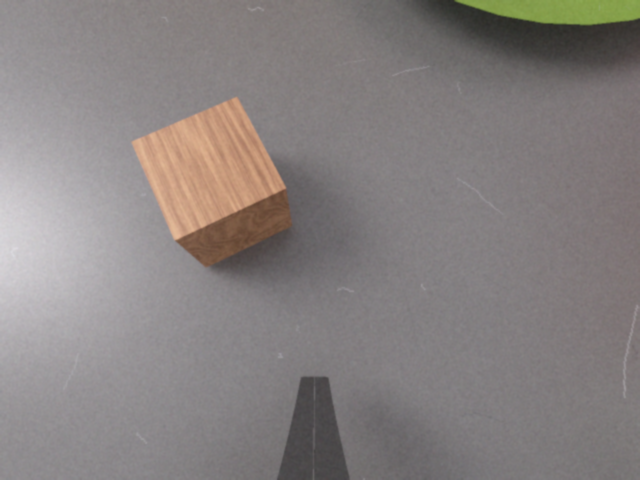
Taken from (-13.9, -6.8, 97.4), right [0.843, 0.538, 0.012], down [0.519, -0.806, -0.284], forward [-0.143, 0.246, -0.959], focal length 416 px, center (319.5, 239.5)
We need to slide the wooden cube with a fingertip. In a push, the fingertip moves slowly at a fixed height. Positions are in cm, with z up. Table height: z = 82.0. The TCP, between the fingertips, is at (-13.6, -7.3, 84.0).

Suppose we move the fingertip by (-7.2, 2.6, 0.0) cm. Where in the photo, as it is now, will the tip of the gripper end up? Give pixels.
(180, 196)

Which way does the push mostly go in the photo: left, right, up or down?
up

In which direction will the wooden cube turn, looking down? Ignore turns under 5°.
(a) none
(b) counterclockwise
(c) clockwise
c
